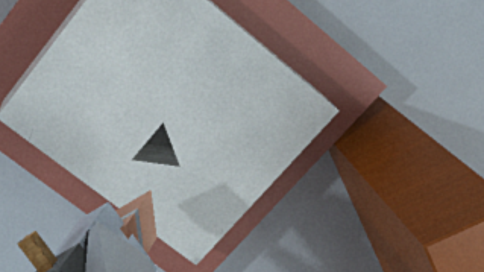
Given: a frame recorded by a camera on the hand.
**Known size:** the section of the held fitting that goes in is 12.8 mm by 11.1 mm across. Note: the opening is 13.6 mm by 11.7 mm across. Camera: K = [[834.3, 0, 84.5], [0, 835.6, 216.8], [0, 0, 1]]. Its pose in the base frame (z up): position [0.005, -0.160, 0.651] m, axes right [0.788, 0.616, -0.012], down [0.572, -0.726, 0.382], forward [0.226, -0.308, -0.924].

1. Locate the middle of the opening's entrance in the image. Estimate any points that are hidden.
[158, 149]
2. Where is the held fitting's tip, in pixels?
[140, 212]
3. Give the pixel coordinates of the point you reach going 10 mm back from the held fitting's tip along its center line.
[127, 230]
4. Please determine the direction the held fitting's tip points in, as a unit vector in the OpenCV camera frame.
[0.35, -0.43, 0.83]
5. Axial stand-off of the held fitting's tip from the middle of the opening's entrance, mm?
27 mm
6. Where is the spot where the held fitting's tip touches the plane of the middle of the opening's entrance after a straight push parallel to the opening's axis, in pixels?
[135, 175]
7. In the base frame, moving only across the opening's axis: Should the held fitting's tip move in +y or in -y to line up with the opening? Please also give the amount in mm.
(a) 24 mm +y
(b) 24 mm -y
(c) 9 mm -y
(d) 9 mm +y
d
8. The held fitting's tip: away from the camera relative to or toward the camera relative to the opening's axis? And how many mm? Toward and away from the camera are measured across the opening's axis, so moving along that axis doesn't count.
6 mm away
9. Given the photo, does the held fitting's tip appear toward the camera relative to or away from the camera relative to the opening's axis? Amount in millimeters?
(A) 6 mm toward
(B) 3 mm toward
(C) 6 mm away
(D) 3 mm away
C
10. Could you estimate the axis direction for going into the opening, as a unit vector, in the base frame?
[0.00, 0.00, -1.00]
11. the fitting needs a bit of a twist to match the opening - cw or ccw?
ccw
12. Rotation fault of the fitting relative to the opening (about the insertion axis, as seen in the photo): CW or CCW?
CW
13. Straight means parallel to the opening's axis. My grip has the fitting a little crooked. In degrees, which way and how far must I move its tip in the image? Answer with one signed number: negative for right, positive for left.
20°
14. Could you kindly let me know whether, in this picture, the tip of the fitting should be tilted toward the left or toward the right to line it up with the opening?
The tip should be tilted toward the left.
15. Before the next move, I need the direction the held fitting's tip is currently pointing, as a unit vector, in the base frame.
[0.22, 0.27, -0.94]
